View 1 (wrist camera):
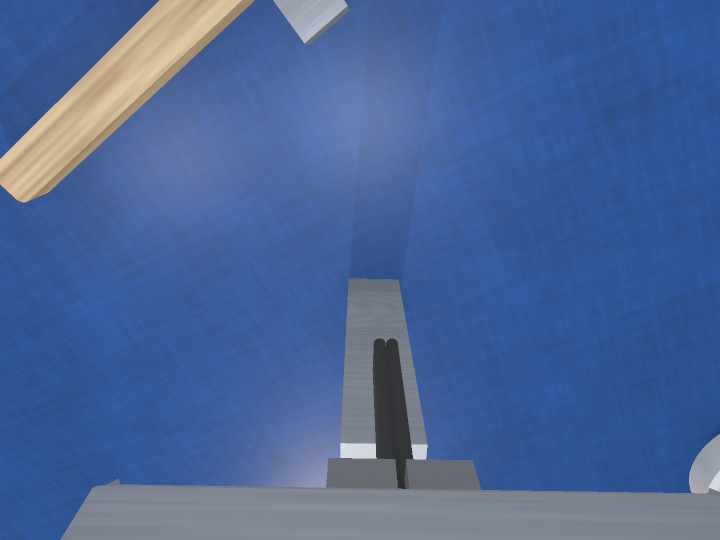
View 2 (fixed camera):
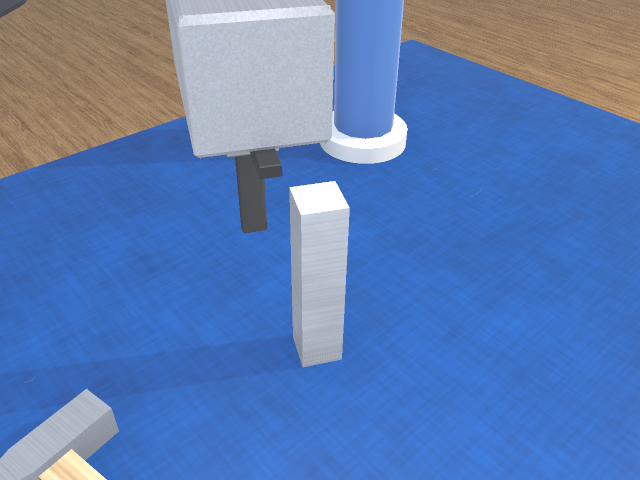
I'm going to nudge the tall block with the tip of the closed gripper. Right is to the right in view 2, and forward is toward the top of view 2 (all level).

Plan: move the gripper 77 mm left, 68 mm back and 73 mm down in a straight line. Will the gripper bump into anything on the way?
No
